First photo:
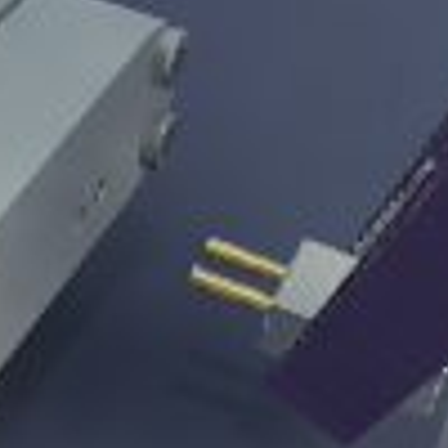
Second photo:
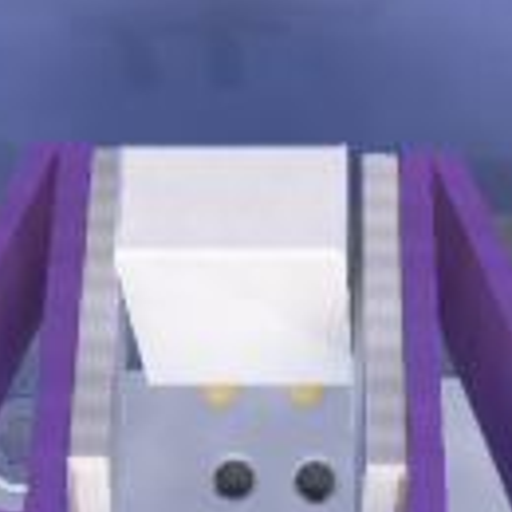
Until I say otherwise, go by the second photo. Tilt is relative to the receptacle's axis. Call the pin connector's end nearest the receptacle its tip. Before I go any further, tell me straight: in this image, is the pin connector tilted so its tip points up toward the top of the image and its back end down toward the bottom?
No
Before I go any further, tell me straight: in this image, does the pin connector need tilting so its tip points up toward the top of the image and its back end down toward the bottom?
Yes
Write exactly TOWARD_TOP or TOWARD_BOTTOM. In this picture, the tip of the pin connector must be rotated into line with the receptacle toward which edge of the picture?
TOWARD_TOP
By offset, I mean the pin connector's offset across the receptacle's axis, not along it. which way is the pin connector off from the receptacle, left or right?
left
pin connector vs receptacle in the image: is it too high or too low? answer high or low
high
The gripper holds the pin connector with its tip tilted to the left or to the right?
The tip is tilted to the right.
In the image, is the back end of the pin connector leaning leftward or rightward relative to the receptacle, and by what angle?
Leftward, 4.0°
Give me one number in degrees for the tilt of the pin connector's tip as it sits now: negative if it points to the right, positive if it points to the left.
-4.0°
